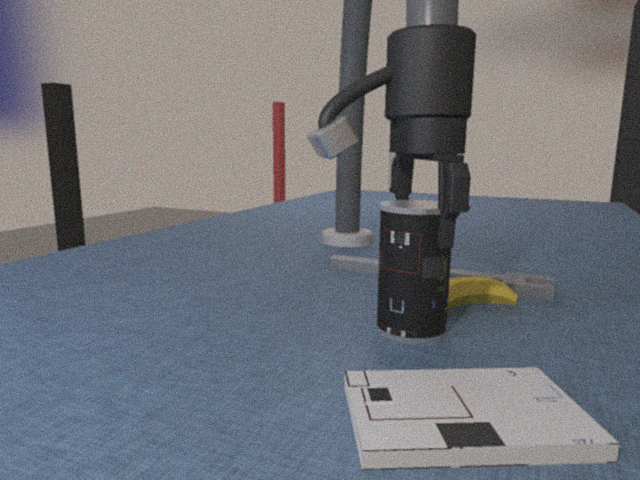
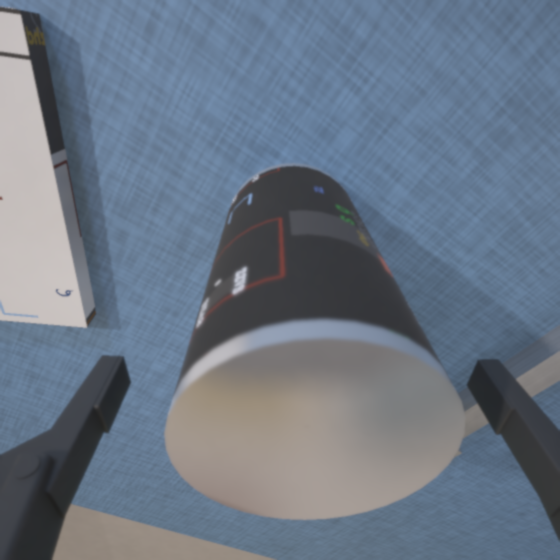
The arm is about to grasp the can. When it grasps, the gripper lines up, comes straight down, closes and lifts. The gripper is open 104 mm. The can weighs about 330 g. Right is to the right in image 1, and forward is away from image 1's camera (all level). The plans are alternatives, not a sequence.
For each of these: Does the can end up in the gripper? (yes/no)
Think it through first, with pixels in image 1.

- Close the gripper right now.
Open fingertips: (403, 225) and (443, 246)
Their height above the table: 93 mm
Way in: clear.
The fingers overlap it by 29 mm from their tips.
Width at the pads: 65 mm
Once gripped, the pads press on it head-on.
Weight: about 330 g
Center of mass: (413, 268), 6 mm horizontally from the middle of where it's gripped
The pads can hold that.
Answer: yes

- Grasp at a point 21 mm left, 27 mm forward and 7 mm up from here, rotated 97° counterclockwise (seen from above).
Open fingertips: (344, 224) and (442, 220)
Their height above the table: 100 mm
Way in: clear.
The fingers overlap it by 22 mm from their tips.
They only catch its edge, so the first finger pushes it aside.
Answer: no

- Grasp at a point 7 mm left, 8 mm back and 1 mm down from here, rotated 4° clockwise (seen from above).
Open fingertips: (401, 227) and (433, 249)
Their height above the table: 92 mm
Way in: clear.
The fingers overlap it by 30 mm from their tips.
Width at the pads: 65 mm
Once gripped, the pads press on it head-on.
Weight: about 330 g
Center of mass: (413, 268), 3 mm horizontally from the middle of where it's gripped
The pads can hold that.
Answer: yes

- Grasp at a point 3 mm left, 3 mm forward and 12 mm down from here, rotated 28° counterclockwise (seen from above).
Open fingertips: (378, 237) and (462, 256)
Their height above the table: 82 mm
Way in: clear.
The fingers overlap it by 40 mm from their tips.
Width at the pads: 65 mm
Once gripped, the pads press on it head-on.
Weight: about 330 g
Center of mass: (413, 268), 4 mm horizontally from the middle of where it's gripped
The pads can hold that.
Answer: yes

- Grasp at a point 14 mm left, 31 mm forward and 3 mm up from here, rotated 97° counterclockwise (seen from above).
Open fingertips: (351, 227) and (447, 223)
Their height above the table: 96 mm
Way in: clear.
The fingers overlap it by 26 mm from their tips.
They meet a corner or a slope.
That's too steep for friction to hold.
Answer: no

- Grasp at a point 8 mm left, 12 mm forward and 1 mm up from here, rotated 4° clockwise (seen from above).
Open fingertips: (397, 222) and (426, 242)
Their height above the table: 94 mm
Way in: clear.
The fingers overlap it by 28 mm from their tips.
Width at the pads: 65 mm
Once gripped, the pads press on it head-on.
Weight: about 330 g
Center of mass: (413, 268), 2 mm horizontally from the middle of where it's gripped
The pads can hold that.
Answer: yes

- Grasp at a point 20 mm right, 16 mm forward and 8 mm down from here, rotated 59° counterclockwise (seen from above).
Open fingertips: (386, 235) and (496, 244)
Their height above the table: 85 mm
Way in: clear.
The fingers overlap it by 37 mm from their tips.
They meet a corner or a slope.
That's too steep for friction to hold.
Answer: no

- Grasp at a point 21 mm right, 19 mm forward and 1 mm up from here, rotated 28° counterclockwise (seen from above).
Open fingertips: (400, 222) and (485, 238)
Their height above the table: 95 mm
Way in: clear.
The fingers overlap it by 27 mm from their tips.
They meet a corner or a slope.
That's too steep for friction to hold.
Answer: no
